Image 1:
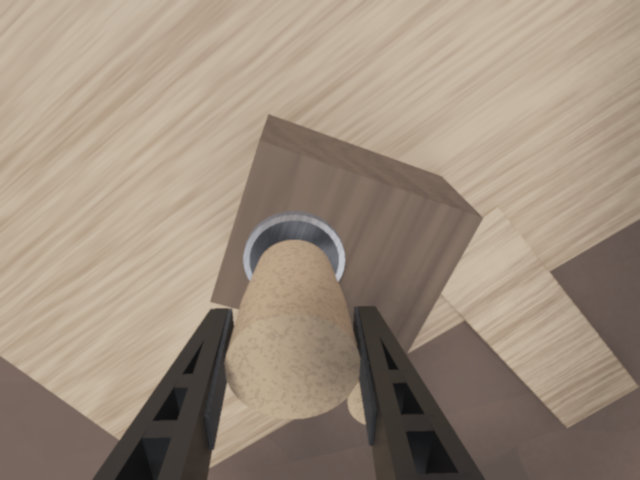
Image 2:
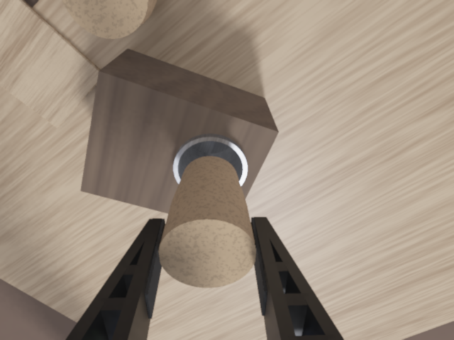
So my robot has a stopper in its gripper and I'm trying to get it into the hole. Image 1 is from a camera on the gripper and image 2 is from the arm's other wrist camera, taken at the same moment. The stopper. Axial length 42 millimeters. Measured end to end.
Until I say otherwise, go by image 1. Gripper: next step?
It's lined up and straight, so guide it straight in.

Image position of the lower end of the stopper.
(294, 273)

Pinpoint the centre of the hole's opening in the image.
(294, 261)

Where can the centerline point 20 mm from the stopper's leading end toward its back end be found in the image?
(293, 311)

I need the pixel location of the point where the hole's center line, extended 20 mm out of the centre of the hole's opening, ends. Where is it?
(294, 295)

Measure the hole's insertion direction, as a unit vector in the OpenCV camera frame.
[-0.05, -0.43, 0.90]

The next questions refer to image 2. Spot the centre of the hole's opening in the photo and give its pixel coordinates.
(210, 170)

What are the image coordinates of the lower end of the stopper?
(210, 180)

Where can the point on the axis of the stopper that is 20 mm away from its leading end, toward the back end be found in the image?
(209, 210)

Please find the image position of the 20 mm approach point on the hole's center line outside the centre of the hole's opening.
(209, 197)

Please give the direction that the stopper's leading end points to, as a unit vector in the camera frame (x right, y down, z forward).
[-0.03, -0.53, 0.85]

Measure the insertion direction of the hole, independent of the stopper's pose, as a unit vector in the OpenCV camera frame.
[-0.03, -0.53, 0.85]

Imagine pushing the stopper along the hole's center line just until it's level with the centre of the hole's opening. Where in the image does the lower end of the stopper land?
(210, 170)

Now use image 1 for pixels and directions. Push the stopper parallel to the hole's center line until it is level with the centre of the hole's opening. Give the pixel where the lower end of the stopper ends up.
(294, 261)

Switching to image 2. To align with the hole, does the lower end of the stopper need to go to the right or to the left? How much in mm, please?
0.0 mm

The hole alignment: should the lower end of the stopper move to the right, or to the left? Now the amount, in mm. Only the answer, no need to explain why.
0.0 mm
